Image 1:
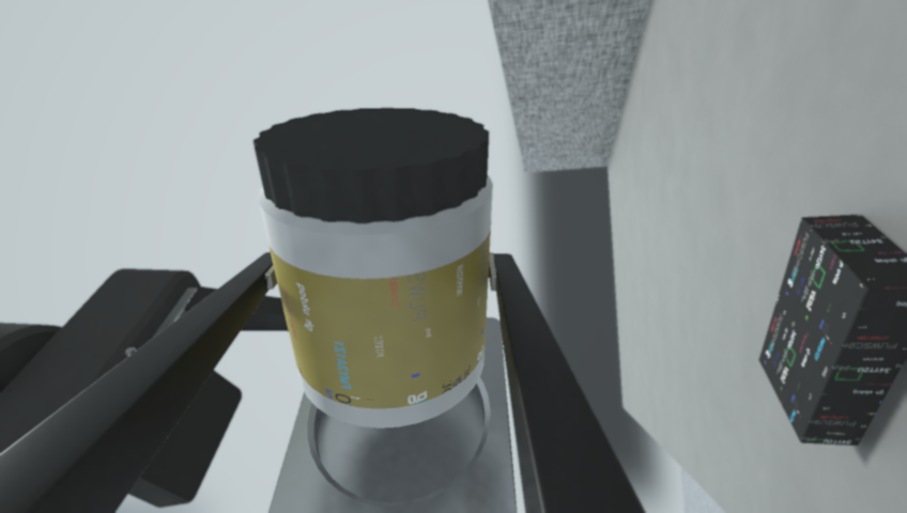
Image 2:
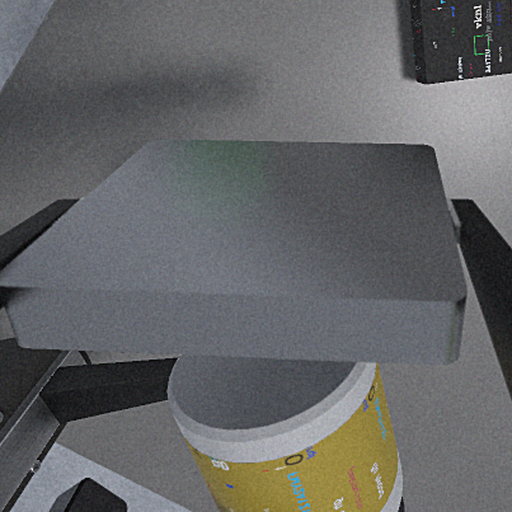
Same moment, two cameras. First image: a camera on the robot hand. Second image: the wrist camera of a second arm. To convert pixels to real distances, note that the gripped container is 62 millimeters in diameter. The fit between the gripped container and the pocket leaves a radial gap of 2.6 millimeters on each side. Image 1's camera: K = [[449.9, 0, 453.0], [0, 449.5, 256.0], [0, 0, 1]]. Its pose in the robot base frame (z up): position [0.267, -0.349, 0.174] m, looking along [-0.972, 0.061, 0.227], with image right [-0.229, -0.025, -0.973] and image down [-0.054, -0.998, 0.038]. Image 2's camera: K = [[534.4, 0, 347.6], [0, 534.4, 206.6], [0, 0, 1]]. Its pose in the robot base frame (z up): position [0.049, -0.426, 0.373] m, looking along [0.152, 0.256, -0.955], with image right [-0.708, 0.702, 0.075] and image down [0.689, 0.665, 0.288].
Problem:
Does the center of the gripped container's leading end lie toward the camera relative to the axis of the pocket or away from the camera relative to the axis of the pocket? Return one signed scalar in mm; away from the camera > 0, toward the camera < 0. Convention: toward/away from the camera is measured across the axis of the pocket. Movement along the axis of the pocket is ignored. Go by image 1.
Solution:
0
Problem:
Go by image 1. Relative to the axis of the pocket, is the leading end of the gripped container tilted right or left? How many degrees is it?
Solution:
3° left
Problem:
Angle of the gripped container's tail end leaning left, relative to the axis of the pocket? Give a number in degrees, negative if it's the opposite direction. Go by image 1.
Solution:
-3
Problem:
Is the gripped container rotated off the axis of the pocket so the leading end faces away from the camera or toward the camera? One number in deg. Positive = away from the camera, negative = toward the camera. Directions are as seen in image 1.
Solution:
-11
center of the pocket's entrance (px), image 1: (400, 409)
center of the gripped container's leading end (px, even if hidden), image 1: (394, 356)
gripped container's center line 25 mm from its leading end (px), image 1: (389, 297)
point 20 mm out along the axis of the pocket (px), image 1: (395, 380)
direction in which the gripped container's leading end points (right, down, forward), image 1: [0.00, 0.86, 0.50]
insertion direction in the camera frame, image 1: [0.00, 0.75, 0.66]
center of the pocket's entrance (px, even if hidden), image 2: (259, 252)
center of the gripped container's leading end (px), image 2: (268, 349)
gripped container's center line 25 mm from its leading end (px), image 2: (288, 409)
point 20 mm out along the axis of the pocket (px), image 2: (264, 312)
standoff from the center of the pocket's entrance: 34 mm
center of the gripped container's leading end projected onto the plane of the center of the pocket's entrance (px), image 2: (259, 251)
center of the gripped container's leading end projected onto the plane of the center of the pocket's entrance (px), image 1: (401, 409)
